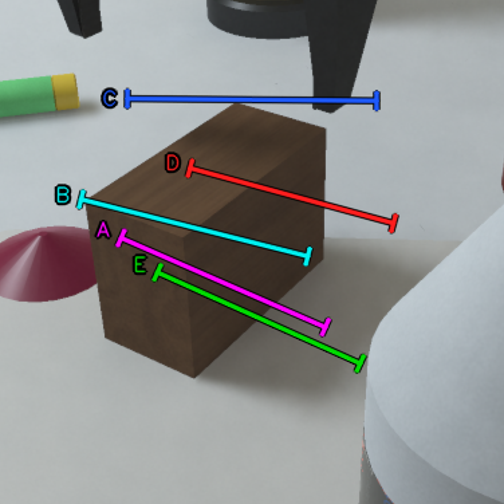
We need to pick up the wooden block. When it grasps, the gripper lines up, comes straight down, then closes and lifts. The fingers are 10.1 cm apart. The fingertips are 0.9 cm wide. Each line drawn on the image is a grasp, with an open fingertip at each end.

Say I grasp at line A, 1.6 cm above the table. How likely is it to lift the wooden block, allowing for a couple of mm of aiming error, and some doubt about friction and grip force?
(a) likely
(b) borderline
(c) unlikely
a
